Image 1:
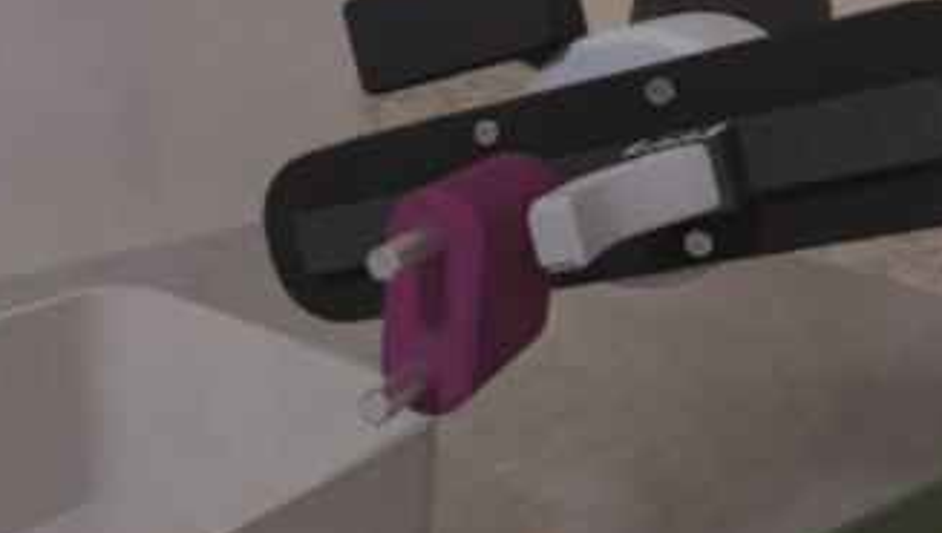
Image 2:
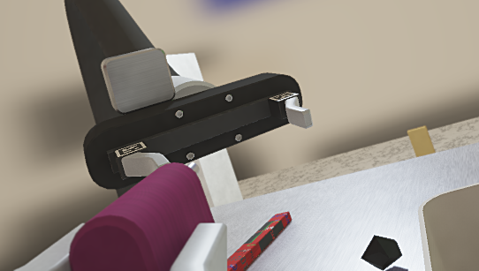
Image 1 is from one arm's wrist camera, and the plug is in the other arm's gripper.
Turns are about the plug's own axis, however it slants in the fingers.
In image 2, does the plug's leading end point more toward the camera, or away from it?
Away

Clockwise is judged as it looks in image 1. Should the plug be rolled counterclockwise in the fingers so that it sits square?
Yes

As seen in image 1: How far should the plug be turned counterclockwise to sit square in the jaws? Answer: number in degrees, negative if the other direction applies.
19

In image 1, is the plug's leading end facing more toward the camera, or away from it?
Toward
